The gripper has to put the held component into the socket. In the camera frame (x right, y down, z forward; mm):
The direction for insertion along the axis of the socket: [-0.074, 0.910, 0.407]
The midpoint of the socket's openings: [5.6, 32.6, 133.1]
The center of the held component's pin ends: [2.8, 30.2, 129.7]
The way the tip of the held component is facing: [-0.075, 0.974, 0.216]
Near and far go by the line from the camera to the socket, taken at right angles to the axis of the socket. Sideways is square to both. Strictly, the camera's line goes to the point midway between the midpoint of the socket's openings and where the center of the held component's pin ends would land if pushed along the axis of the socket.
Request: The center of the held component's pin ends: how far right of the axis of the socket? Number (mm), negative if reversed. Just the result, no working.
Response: -2.8
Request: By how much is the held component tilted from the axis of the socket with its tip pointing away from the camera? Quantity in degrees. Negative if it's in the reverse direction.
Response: -11.5
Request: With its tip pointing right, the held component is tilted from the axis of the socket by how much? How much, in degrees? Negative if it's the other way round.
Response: +1.0
